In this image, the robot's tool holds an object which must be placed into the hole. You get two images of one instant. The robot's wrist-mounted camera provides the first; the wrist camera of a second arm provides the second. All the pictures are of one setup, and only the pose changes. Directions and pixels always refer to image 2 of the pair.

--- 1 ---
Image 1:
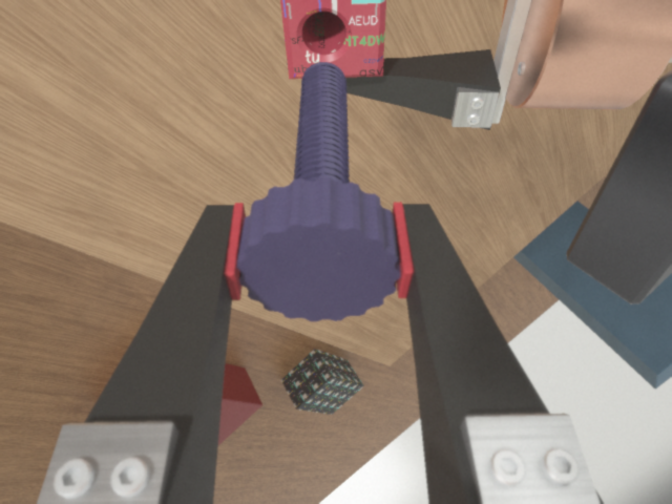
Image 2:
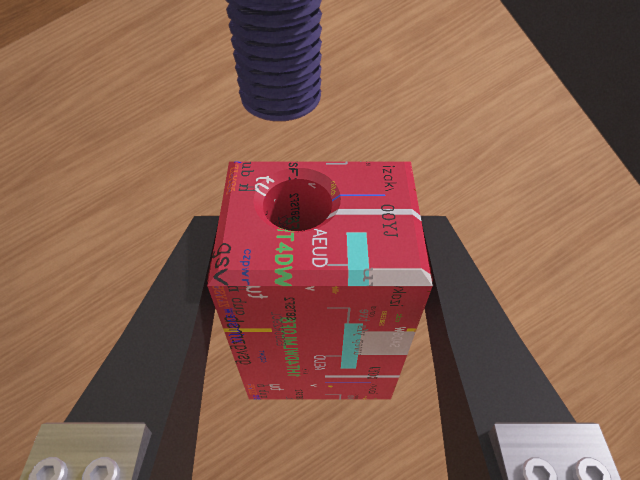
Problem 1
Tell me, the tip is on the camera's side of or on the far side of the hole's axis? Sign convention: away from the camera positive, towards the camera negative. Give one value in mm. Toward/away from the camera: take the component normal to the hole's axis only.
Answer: 0
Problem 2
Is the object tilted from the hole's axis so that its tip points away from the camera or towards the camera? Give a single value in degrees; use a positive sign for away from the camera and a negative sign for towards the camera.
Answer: -1
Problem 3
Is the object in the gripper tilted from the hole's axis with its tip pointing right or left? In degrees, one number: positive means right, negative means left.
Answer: 0
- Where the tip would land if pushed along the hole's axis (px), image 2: (288, 197)
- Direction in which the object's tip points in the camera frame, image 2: [0.00, 0.62, 0.79]

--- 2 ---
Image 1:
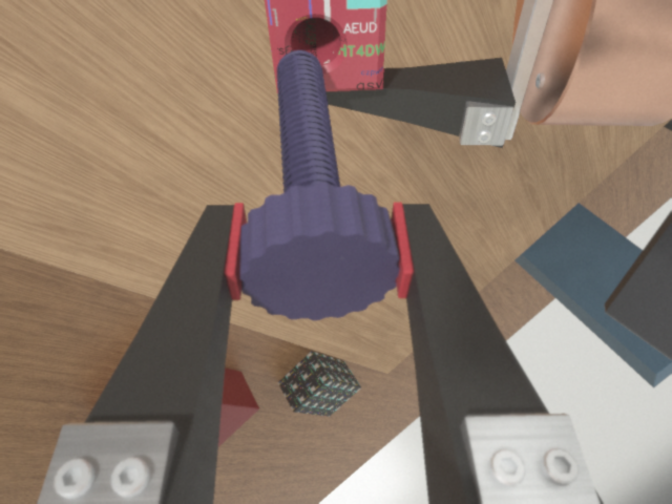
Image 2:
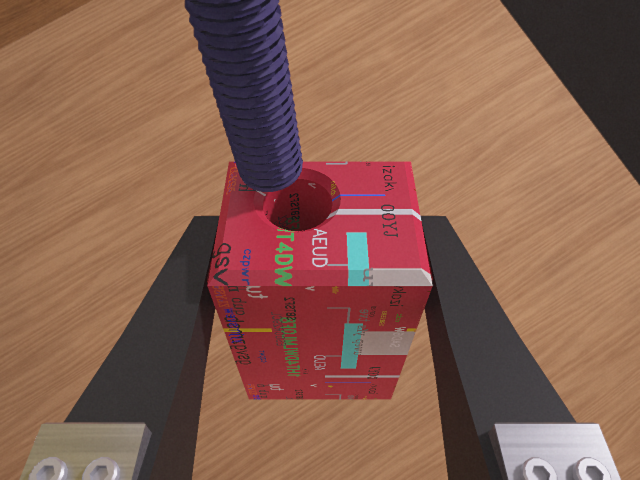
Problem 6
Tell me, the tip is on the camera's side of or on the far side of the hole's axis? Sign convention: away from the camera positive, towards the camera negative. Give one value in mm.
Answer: 7
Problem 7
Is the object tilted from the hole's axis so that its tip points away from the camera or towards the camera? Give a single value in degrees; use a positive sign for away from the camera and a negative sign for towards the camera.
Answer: 4
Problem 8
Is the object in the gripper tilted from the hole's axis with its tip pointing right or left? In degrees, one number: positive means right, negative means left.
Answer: 4
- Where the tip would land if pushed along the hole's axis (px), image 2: (272, 180)
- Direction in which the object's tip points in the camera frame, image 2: [0.07, 0.54, 0.84]

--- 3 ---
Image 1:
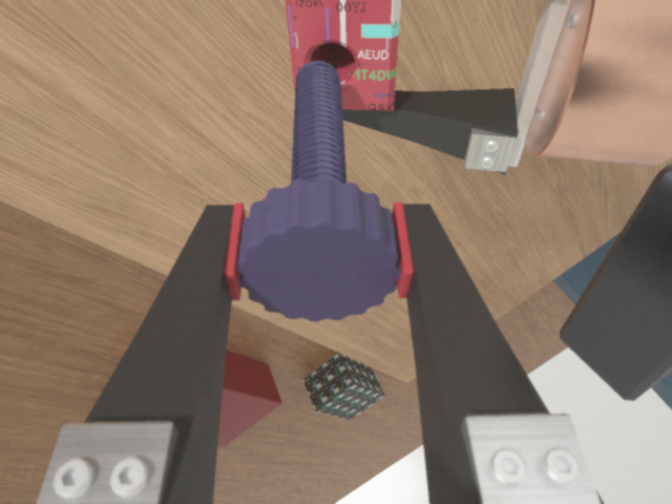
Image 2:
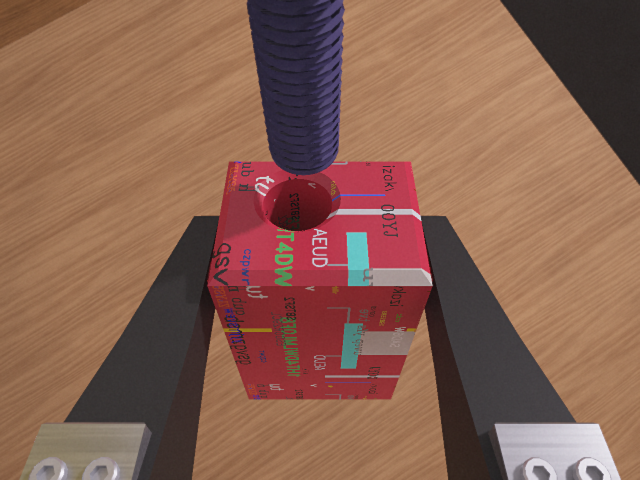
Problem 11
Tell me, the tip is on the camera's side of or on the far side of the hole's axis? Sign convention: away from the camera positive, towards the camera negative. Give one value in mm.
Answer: 3
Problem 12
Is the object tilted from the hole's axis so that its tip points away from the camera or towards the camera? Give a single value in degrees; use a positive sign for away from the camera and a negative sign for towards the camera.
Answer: 7
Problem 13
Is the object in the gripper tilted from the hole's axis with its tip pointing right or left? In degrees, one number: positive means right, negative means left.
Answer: 1
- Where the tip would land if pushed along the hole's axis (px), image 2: (305, 187)
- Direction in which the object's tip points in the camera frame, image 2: [0.01, 0.50, 0.87]

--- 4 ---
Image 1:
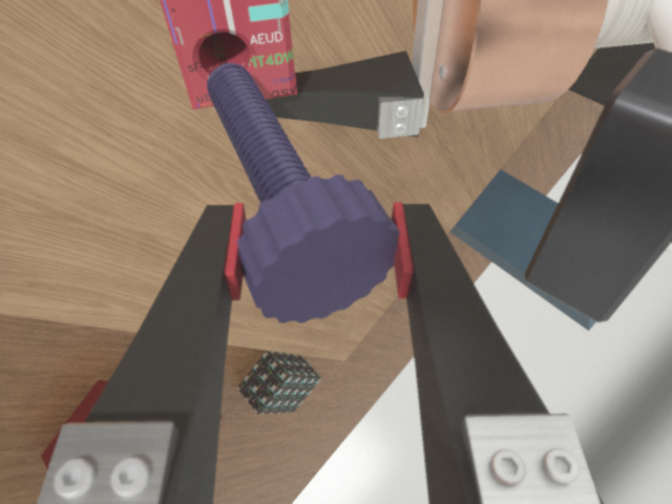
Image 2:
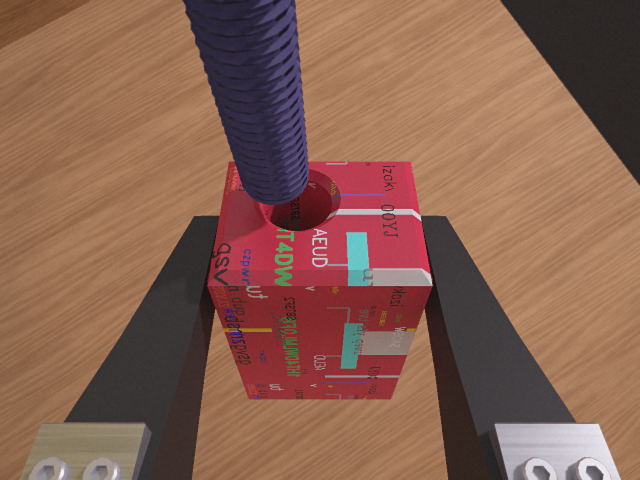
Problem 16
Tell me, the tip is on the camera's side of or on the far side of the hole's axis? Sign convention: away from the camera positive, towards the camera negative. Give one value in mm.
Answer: 1
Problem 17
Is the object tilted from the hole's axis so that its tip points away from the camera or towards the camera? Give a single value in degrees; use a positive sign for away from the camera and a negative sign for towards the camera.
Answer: 11
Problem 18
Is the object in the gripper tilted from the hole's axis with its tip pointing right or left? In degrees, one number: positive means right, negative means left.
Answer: 3
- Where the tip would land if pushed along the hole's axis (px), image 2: (277, 197)
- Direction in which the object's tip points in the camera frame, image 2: [0.02, 0.43, 0.90]

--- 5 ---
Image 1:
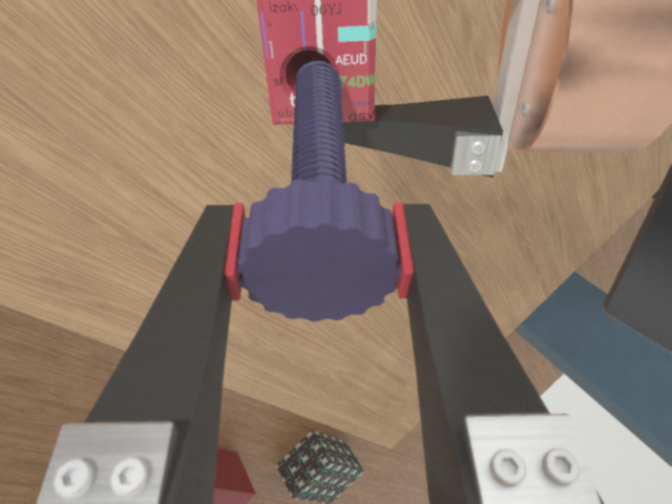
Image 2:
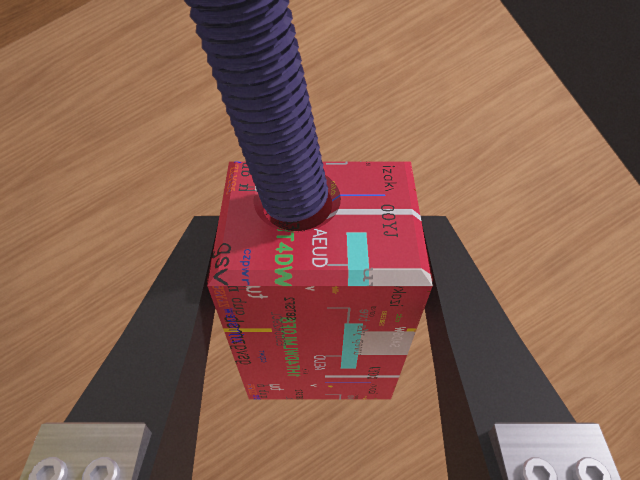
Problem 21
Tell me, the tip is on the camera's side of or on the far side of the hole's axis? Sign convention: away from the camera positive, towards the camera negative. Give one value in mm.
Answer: -3
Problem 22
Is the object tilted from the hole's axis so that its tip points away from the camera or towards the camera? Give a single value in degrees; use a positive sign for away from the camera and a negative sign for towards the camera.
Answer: -1
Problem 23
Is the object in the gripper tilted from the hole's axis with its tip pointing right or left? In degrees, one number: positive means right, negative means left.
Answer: 9
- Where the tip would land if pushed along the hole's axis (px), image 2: (296, 207)
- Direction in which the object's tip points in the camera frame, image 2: [0.16, 0.60, 0.78]

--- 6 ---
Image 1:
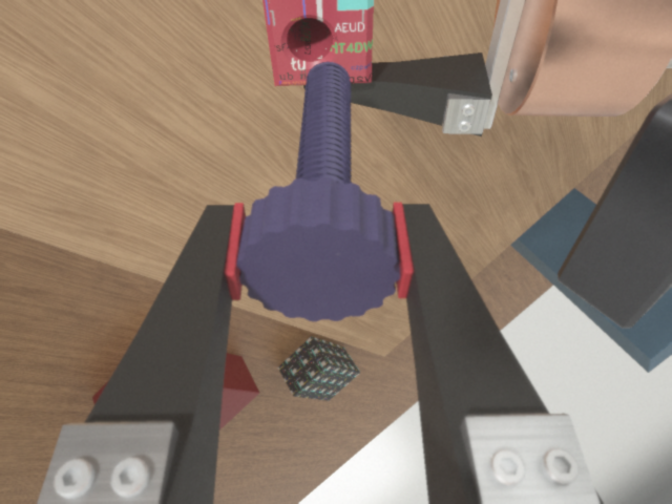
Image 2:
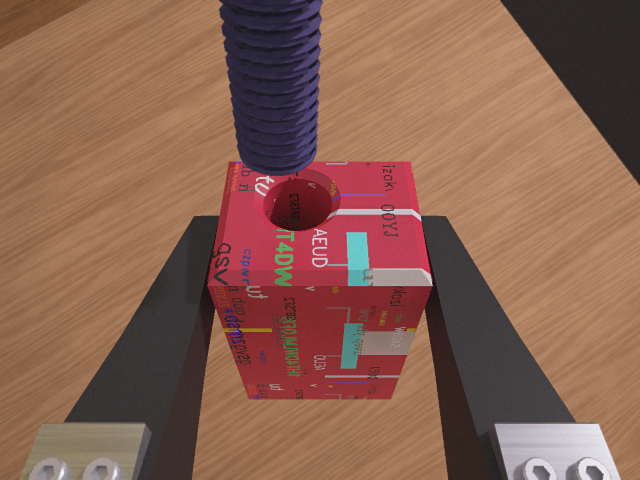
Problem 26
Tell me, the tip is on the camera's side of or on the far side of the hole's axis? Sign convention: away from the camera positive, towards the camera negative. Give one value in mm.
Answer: -6
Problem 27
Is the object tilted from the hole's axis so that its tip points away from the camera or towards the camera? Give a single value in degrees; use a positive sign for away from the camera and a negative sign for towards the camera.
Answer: -2
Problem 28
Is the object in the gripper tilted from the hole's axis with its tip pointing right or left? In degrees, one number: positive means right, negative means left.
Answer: -2
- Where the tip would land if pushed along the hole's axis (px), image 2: (284, 218)
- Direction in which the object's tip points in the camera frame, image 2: [-0.03, 0.64, 0.77]
